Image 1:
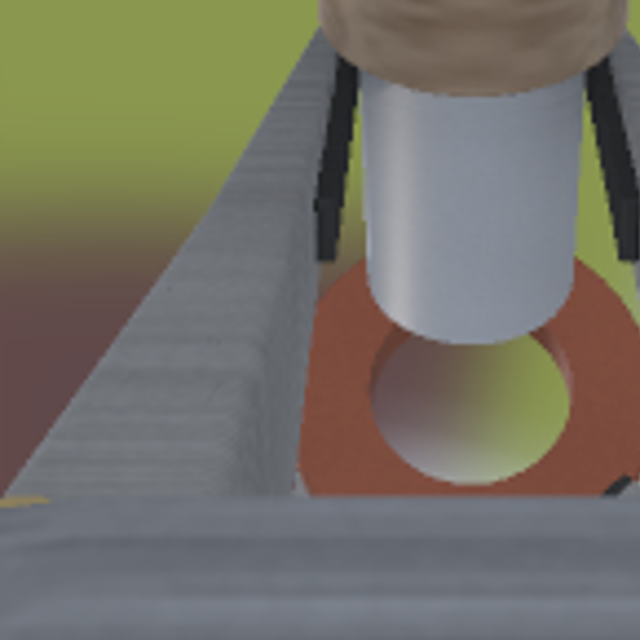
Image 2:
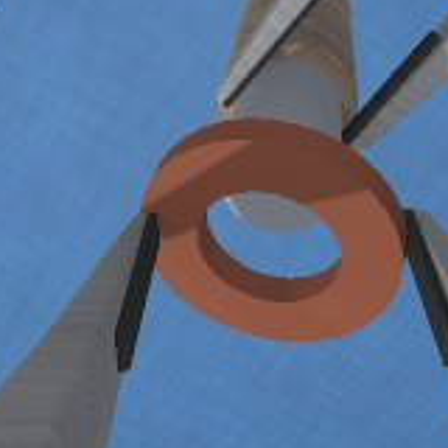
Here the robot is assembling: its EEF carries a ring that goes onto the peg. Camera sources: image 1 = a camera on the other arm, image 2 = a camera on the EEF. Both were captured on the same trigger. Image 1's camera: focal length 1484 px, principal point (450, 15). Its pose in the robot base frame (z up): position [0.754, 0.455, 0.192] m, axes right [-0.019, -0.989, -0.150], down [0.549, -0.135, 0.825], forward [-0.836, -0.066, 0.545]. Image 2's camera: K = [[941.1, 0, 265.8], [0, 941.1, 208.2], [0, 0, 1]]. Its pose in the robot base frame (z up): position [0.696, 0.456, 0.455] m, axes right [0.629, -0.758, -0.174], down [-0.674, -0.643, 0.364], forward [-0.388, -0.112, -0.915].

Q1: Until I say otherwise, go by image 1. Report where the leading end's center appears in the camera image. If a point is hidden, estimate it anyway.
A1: (470, 385)
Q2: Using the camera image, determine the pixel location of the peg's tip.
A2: (470, 269)
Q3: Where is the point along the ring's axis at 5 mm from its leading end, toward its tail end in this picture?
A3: (470, 404)
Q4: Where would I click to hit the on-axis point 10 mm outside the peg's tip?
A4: (469, 336)
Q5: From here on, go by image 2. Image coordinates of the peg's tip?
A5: (280, 177)
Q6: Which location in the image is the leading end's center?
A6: (276, 225)
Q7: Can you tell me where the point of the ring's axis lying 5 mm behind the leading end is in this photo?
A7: (268, 246)
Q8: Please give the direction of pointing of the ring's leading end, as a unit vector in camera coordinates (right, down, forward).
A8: [0.24, -0.64, 0.73]
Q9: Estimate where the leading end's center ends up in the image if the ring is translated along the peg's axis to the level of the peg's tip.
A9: (281, 178)
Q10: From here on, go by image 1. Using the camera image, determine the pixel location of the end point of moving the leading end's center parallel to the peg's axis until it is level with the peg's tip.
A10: (471, 269)
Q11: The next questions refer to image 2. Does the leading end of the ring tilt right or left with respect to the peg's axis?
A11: right
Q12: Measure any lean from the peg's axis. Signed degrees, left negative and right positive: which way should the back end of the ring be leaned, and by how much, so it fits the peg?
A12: +9°
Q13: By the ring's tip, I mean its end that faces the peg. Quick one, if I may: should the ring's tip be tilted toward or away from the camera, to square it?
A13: Away
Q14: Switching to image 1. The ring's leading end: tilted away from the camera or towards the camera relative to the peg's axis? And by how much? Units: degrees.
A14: towards, 17 degrees
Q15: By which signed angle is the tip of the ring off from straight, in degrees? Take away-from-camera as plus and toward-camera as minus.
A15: -17°
